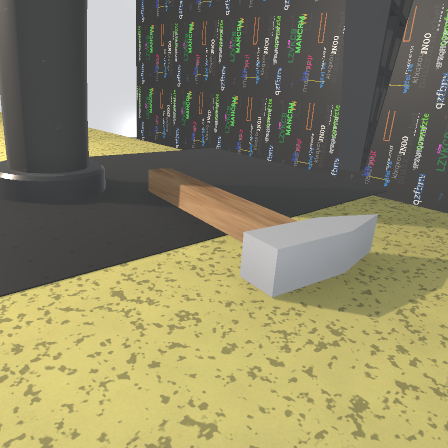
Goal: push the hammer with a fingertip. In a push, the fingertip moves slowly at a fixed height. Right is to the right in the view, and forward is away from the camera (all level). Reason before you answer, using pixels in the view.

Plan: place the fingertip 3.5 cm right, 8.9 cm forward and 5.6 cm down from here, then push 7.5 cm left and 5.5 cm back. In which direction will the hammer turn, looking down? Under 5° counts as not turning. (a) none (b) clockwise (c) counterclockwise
Center of mass: (297, 243)
Path: (349, 229) to (237, 256)
Looking along the push, its line passes 0.3 cm right of the center of mass.
The fingertip meets that side 74° from head-on, so it slides along it, and the force ends up right of the center of mass.
That turns it counterclockwise.
Answer: c
